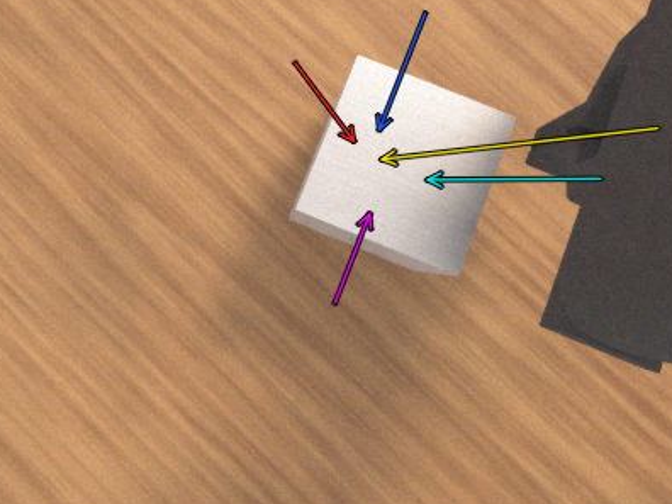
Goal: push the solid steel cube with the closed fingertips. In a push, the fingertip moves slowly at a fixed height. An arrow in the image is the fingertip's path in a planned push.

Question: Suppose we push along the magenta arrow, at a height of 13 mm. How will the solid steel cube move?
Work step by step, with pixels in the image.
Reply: The push goes from (334, 303) to (369, 214).
In the image, it goes mostly up.
The center of mass is at (389, 173). Projected to the push's height, it's at (382, 177).
The push's line passes through the center of mass.
Pushing up, through the center of mass, slides it with almost no turn.
Answer: It slides along with almost no turn.
